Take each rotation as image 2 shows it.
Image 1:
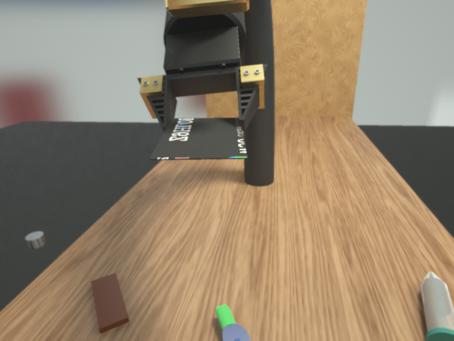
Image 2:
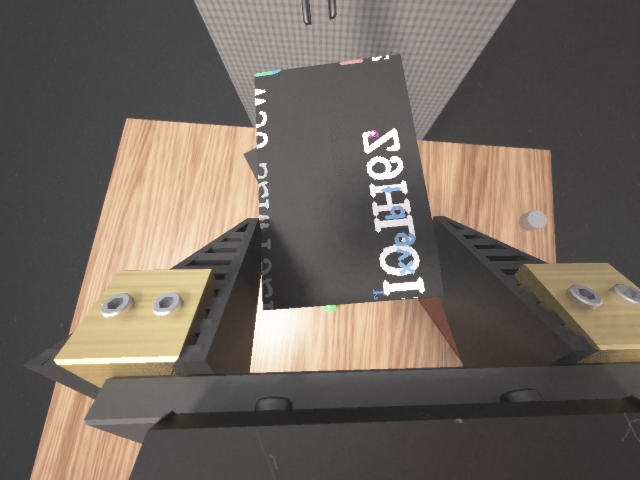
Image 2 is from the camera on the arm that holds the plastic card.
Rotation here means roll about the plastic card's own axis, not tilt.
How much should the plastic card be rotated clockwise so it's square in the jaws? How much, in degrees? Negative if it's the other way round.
6
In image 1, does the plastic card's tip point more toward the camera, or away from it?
Toward
